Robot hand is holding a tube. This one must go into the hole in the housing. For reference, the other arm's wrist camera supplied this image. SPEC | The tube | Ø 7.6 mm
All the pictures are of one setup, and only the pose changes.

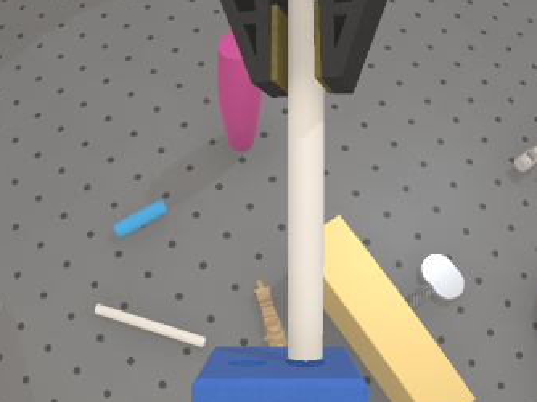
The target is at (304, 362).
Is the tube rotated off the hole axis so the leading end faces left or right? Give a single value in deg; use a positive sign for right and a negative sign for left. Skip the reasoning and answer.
0
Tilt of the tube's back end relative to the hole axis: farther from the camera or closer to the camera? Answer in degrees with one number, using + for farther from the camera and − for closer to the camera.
0
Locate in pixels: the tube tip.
(305, 357)

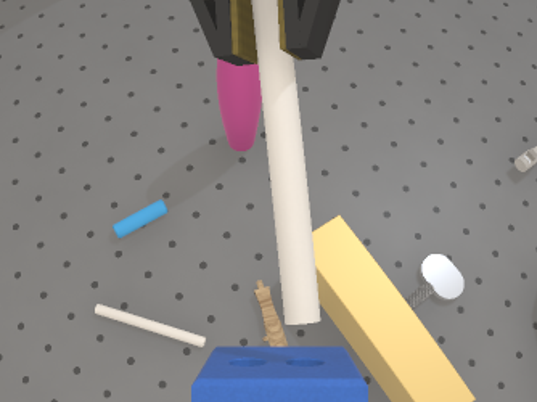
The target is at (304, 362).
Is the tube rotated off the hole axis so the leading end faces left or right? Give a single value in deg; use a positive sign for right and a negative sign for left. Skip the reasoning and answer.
6
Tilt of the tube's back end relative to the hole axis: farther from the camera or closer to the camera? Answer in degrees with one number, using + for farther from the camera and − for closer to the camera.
3
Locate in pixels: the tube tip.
(302, 322)

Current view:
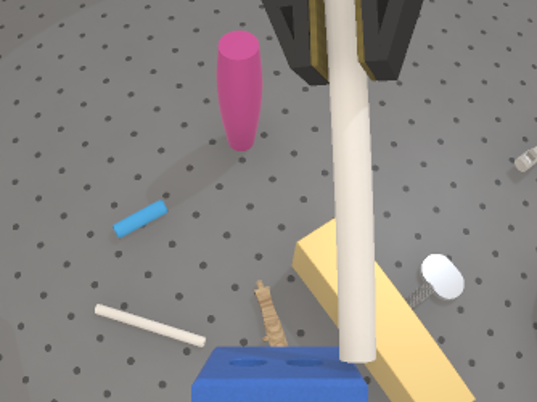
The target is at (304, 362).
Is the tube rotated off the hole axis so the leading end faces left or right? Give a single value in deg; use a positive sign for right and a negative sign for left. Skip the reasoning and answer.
2
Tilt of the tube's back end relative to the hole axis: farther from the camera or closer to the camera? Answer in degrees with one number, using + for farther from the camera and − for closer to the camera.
-2
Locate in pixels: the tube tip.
(357, 358)

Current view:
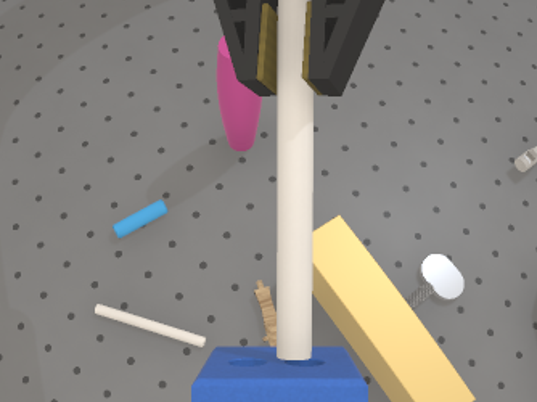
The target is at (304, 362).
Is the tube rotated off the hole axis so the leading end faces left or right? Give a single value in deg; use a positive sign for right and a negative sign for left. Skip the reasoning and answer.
0
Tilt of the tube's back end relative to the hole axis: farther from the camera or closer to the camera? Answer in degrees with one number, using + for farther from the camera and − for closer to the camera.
0
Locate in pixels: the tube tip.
(294, 356)

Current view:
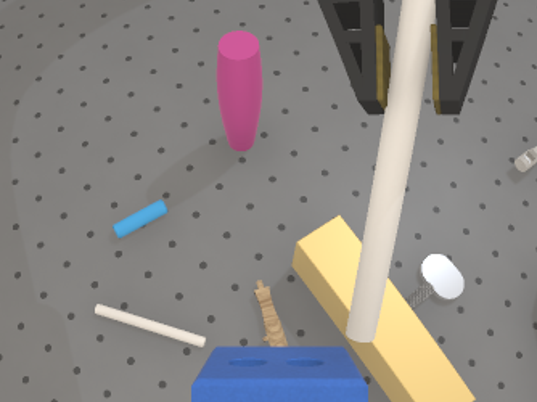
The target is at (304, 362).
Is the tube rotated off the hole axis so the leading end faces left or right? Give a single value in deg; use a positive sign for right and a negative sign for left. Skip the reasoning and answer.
-8
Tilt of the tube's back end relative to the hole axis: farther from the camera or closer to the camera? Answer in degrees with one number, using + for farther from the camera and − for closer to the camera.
-18
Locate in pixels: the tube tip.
(360, 335)
